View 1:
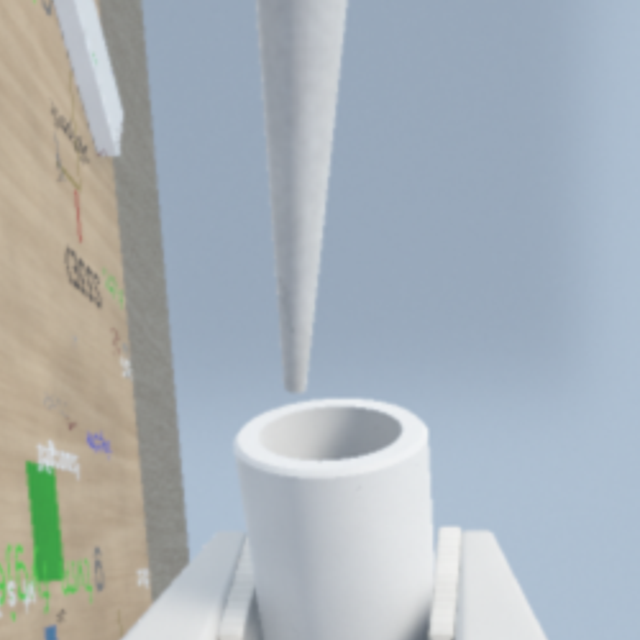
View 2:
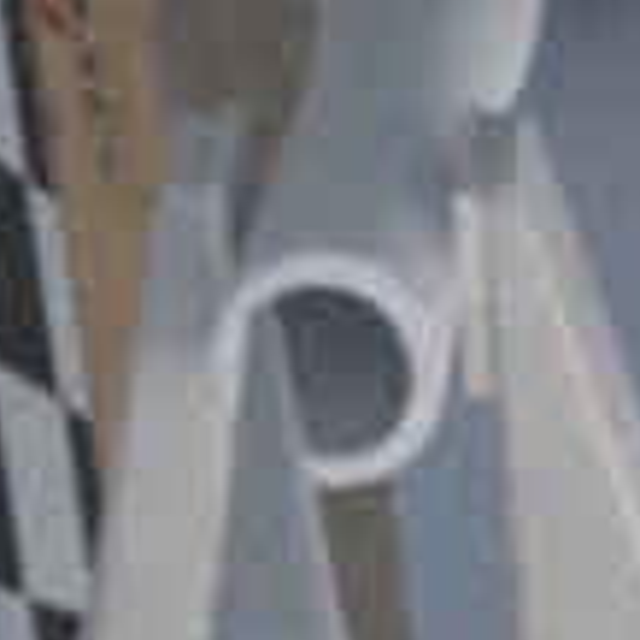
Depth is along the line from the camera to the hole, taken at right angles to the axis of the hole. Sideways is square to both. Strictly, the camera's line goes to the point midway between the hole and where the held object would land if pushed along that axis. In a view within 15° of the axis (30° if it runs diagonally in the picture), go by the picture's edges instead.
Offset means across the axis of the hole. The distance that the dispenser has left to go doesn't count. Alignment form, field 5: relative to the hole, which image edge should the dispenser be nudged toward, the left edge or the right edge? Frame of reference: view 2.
Right edge
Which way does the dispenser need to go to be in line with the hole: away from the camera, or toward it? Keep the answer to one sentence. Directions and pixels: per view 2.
It needs to go away from the camera.
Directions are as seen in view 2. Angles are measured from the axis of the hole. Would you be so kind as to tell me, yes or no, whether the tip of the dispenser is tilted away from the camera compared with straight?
No
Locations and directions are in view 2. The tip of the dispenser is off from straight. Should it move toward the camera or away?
away
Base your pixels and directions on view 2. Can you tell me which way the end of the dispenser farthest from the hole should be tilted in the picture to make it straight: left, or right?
Left
